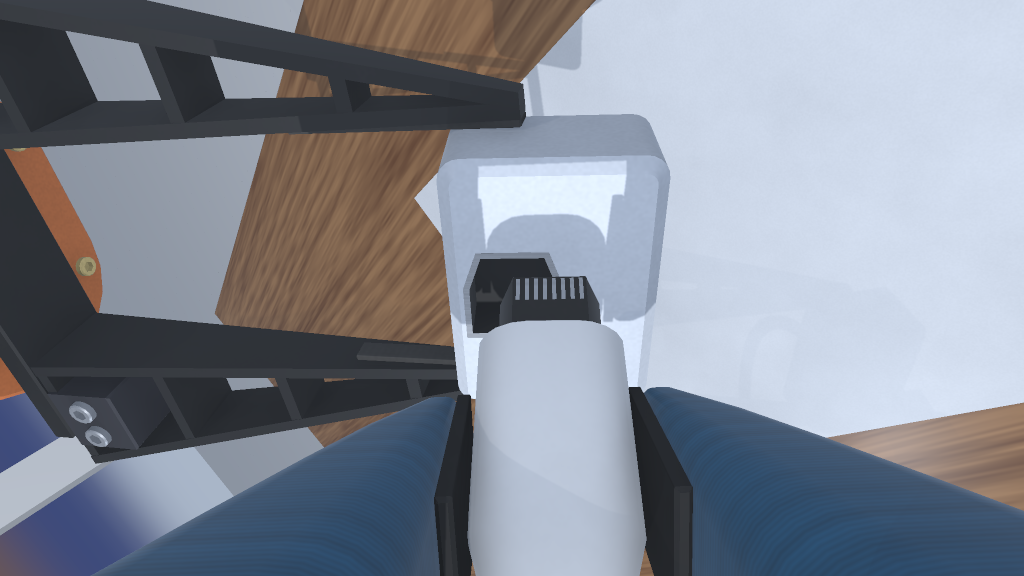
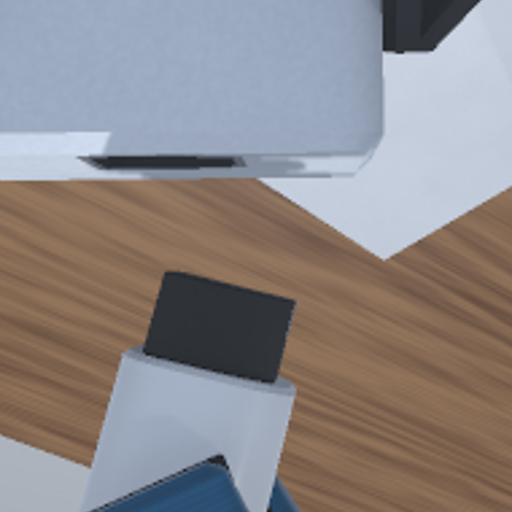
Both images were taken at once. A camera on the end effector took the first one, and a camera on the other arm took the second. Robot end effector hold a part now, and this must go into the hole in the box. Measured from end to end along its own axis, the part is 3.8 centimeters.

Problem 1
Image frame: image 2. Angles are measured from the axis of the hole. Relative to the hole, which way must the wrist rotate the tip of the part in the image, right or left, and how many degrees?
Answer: Left, 14 degrees
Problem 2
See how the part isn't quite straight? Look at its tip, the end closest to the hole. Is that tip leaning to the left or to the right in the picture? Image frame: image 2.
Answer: Right
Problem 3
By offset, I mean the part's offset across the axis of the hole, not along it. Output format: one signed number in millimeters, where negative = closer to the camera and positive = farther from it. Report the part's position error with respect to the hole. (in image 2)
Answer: 4.8
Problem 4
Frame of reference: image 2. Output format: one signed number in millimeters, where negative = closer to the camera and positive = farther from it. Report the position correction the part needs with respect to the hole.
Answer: -4.8
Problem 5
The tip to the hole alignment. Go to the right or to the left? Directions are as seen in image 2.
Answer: left
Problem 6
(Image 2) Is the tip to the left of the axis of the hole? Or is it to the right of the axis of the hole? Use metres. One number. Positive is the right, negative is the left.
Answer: 0.0075
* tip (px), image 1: x=549, y=309
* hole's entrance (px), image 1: x=513, y=297
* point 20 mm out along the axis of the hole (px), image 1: x=510, y=383
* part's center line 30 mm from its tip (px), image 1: x=555, y=528
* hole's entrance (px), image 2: x=166, y=162
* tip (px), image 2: x=234, y=285
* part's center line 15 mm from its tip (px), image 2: x=197, y=426
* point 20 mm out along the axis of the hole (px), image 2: x=161, y=357
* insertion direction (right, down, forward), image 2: [-0.02, -0.97, 0.23]
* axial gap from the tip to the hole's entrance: 0.0130 m
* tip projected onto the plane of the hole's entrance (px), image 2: x=235, y=166
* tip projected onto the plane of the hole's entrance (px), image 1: x=547, y=259
